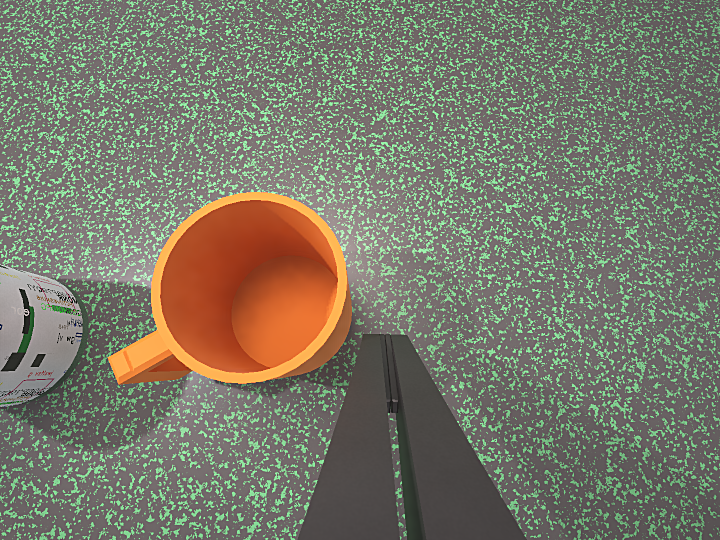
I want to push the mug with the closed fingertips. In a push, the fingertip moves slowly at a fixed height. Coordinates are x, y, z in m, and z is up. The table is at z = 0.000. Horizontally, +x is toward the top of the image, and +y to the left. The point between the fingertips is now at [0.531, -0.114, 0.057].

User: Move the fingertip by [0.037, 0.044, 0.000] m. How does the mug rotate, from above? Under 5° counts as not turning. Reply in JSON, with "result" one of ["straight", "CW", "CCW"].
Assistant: {"result": "CCW"}

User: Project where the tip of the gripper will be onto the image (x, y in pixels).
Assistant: [286, 255]

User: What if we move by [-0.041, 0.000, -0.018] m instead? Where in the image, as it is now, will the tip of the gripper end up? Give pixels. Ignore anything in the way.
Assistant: [383, 434]

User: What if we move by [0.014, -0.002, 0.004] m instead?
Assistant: [389, 305]

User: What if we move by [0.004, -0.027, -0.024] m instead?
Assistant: [436, 334]
